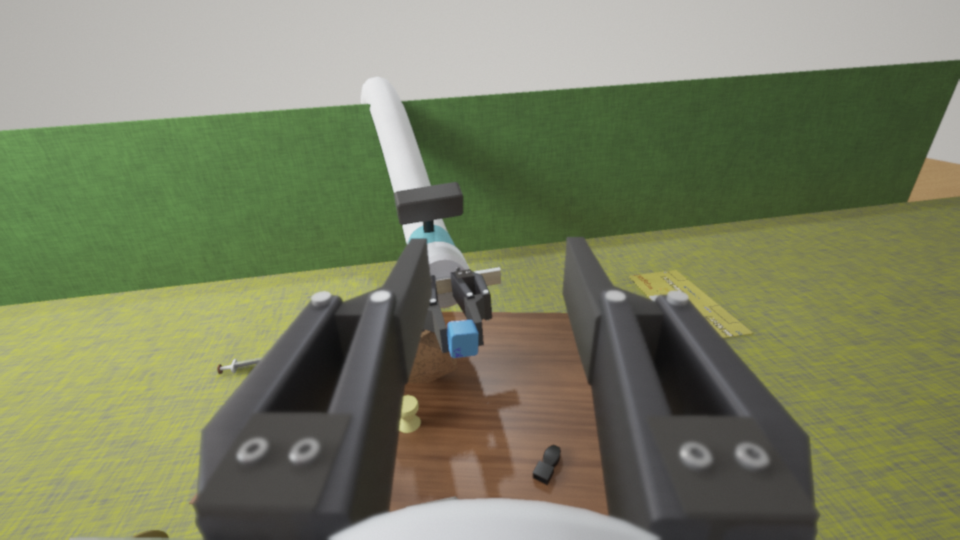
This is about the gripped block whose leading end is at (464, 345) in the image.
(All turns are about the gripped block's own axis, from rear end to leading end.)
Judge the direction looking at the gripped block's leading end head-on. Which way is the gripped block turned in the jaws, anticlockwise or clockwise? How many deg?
6° clockwise

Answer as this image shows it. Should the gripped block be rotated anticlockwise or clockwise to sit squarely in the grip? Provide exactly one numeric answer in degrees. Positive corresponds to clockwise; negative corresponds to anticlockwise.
-6

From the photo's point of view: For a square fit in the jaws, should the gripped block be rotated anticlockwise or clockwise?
Anticlockwise
